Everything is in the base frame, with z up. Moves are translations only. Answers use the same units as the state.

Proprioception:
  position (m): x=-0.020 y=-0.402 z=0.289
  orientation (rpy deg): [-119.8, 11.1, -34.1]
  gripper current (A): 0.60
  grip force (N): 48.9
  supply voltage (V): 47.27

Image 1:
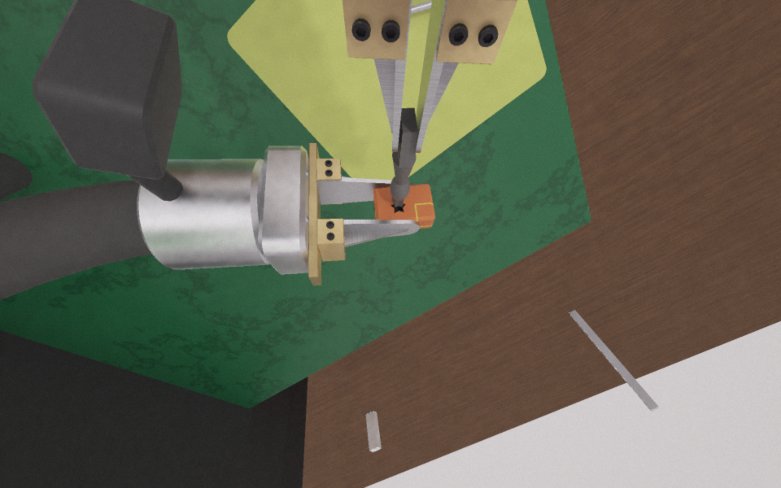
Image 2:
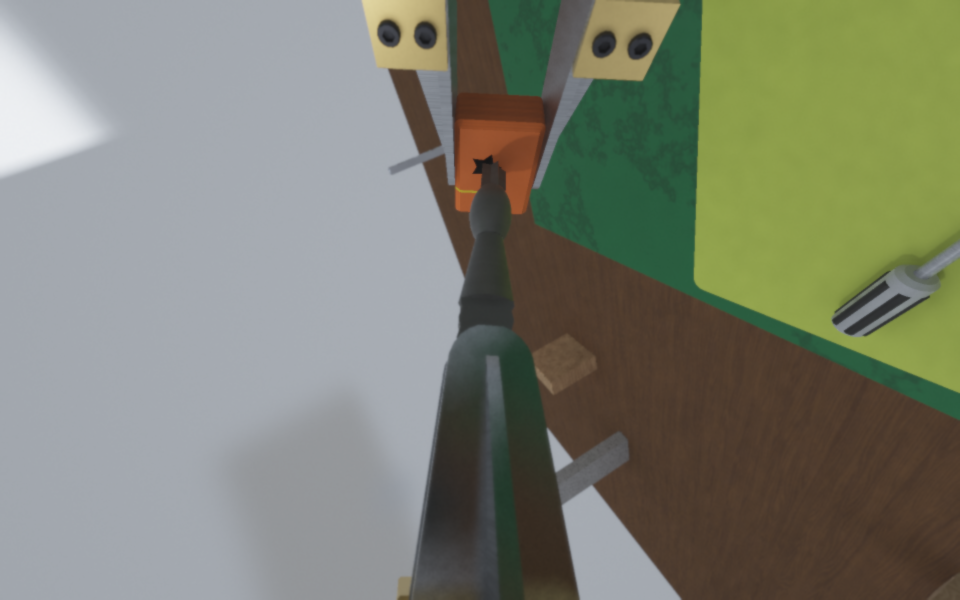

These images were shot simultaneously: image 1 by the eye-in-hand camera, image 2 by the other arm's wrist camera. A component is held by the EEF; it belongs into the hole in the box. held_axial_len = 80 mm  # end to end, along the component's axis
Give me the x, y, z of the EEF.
x=-0.020 y=-0.402 z=0.289

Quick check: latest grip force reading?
48.9 N
